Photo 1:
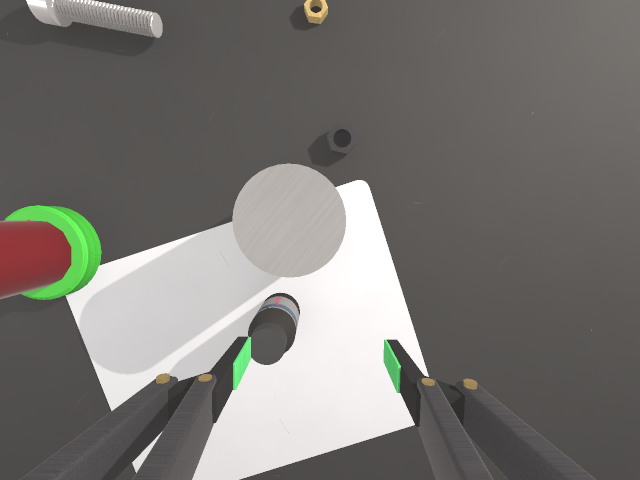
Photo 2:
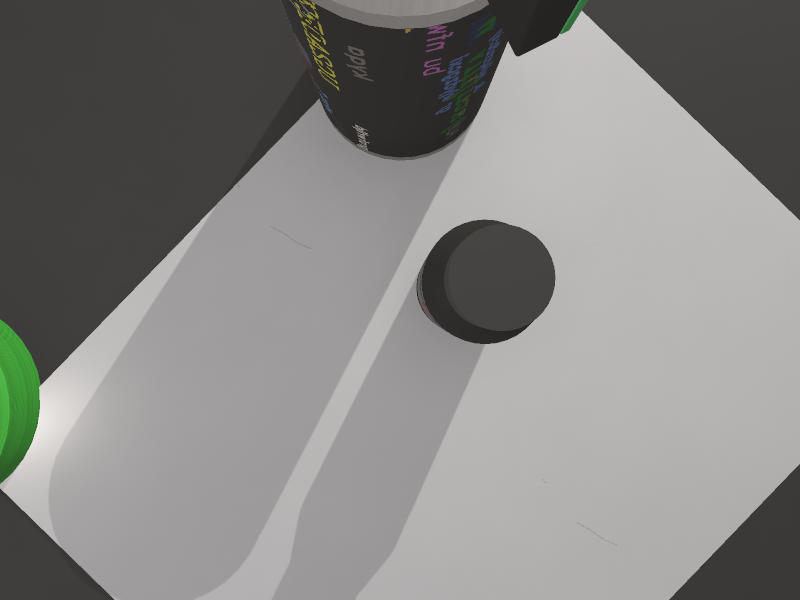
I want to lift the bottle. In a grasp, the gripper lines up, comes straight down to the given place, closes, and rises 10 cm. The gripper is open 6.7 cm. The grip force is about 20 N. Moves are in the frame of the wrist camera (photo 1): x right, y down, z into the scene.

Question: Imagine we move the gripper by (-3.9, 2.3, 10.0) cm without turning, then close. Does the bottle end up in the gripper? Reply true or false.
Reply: true

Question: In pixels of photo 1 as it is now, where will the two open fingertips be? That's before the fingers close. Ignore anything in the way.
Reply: (229, 335) and (311, 336)

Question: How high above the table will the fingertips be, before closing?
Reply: 6.3 cm

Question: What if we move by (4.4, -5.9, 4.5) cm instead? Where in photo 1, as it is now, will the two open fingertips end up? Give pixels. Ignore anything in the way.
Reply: (334, 233) and (438, 235)

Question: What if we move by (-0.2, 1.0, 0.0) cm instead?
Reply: (247, 368) and (380, 370)

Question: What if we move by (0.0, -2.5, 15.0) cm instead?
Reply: (284, 270) and (352, 271)

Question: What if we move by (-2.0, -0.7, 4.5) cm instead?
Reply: (235, 313) and (339, 314)
